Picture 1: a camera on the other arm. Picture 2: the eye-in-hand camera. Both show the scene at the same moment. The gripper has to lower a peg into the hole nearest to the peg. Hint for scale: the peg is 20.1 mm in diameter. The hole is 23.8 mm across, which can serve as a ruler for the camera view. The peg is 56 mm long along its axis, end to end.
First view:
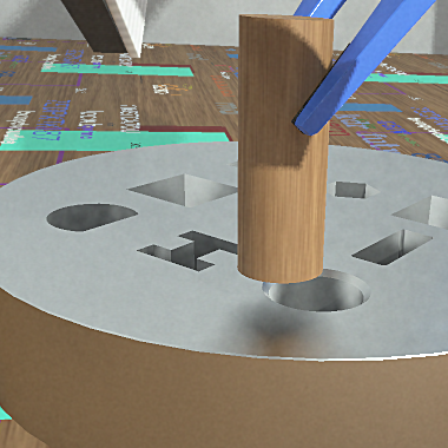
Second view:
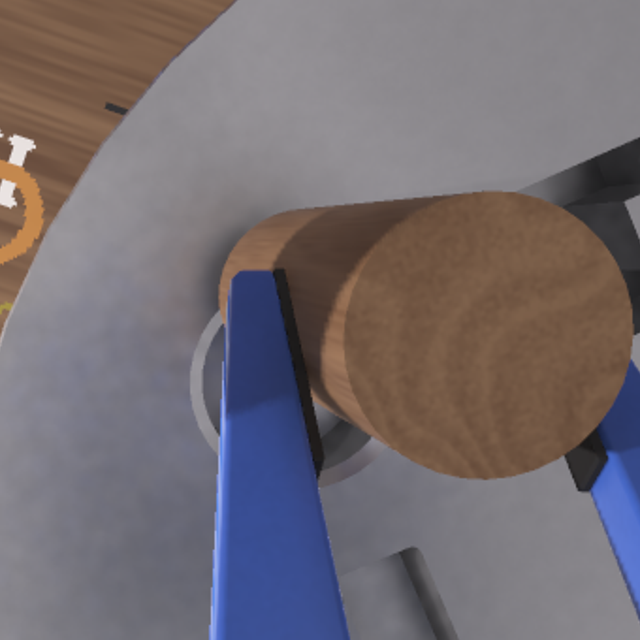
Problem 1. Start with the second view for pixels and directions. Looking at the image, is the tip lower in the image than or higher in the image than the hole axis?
Higher

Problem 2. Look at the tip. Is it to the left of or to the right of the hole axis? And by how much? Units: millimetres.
1.0 mm left
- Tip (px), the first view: (280, 268)
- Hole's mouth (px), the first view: (316, 288)
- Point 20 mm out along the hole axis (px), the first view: (321, 211)
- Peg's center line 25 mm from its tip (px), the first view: (283, 163)
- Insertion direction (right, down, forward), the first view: [-0.07, 0.92, 0.39]
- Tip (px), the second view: (304, 295)
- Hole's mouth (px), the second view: (299, 382)
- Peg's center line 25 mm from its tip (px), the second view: (363, 308)
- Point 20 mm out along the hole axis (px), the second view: (332, 404)
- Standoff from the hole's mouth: 7.7 mm
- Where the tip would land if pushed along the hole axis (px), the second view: (293, 292)
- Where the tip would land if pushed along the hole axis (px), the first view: (279, 297)

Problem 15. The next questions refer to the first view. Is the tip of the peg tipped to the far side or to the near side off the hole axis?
Near side
